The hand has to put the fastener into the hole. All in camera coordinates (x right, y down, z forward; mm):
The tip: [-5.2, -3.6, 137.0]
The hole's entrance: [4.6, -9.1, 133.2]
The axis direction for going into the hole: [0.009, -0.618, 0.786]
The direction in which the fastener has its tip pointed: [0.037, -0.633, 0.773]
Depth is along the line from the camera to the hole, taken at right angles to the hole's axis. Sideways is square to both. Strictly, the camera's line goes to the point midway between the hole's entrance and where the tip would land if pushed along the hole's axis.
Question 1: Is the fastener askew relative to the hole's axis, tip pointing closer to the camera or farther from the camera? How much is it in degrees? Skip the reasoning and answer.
closer, 1.1°

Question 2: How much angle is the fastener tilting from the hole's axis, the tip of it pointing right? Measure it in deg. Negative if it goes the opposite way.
1.6

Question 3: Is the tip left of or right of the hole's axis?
left

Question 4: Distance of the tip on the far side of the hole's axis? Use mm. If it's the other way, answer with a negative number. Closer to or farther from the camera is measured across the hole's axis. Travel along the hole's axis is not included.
6.8
